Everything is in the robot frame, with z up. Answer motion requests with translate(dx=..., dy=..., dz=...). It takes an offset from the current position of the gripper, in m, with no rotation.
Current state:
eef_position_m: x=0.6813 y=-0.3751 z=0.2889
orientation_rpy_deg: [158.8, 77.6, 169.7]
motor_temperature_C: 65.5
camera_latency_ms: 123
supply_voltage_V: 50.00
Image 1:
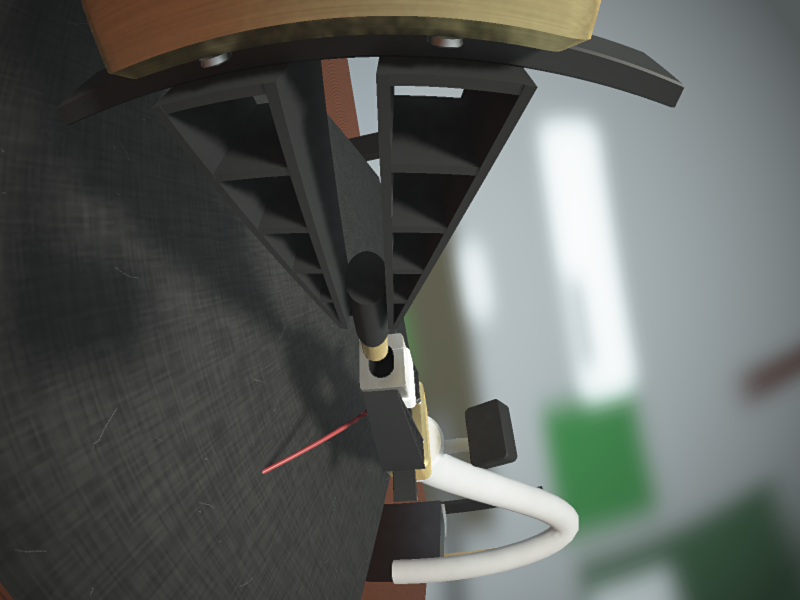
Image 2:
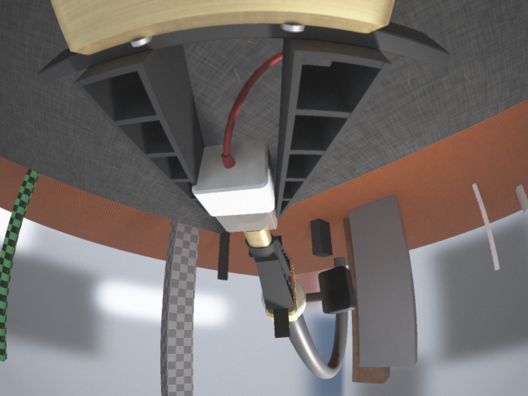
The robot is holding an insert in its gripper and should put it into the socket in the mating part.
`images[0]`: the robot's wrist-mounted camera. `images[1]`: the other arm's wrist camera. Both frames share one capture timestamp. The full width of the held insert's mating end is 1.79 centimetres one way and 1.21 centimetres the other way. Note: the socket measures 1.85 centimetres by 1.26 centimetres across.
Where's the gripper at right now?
x=0.6813 y=-0.3751 z=0.2889
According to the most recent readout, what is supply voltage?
50.00 V
